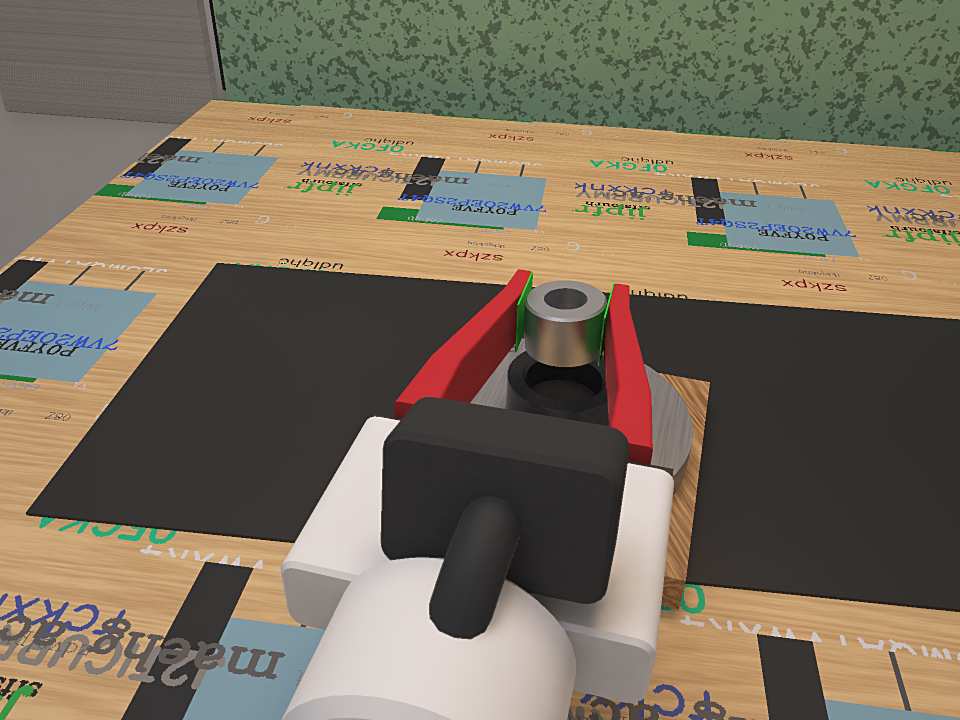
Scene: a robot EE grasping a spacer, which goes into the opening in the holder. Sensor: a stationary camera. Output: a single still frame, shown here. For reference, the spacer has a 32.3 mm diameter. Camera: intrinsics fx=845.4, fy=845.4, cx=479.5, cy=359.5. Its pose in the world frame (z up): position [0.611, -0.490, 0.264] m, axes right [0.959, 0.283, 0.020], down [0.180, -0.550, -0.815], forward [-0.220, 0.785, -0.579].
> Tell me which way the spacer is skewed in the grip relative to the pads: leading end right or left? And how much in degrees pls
right, 3.6°
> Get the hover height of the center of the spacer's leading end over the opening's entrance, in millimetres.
21.3 mm
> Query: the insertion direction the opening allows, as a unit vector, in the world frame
[0.00, 0.00, -1.00]
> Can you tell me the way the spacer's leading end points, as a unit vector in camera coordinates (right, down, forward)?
[0.04, 0.83, 0.55]
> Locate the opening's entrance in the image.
x=564, y=375
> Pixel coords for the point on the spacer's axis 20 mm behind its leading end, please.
x=565, y=302
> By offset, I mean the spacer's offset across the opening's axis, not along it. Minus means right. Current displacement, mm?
1.3 mm
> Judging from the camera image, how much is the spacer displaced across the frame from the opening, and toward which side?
1.3 mm toward the left
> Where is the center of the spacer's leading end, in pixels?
x=564, y=344
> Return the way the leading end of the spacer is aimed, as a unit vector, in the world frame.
[0.06, -0.02, -1.00]
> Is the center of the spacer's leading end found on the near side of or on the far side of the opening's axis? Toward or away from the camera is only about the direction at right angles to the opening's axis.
near side
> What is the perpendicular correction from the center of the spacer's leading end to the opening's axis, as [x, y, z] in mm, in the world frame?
[0.0, 8.3, 0.0]
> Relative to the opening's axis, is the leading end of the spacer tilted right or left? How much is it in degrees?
right, 3.4°
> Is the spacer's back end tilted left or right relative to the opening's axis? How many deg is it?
left, 3.4°
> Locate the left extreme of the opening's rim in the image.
x=526, y=371
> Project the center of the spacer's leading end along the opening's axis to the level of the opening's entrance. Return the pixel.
x=560, y=386
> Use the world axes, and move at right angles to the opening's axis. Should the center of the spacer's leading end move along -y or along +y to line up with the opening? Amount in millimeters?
+y, 8.3 mm
